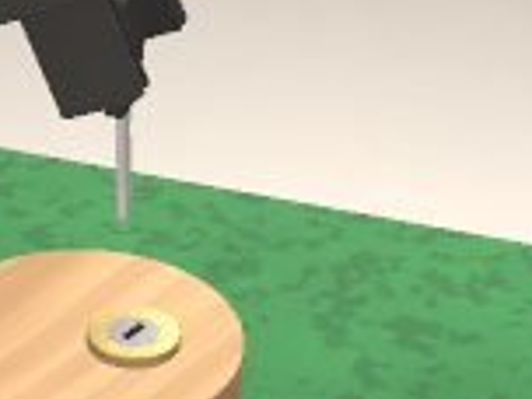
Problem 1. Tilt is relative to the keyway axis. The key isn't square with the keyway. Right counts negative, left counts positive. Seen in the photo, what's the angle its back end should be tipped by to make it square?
-2°
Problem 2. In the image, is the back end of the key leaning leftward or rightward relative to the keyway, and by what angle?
Leftward, 2°
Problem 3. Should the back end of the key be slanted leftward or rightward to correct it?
It should be slanted rightward.
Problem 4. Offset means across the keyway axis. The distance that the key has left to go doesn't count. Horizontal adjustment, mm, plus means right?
2.5 mm
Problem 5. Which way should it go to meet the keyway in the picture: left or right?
Right
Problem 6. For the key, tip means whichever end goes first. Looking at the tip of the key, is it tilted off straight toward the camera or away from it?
Away
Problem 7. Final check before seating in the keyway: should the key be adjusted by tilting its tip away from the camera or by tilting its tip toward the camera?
It should be adjusted by tilting its tip 3° toward the camera.
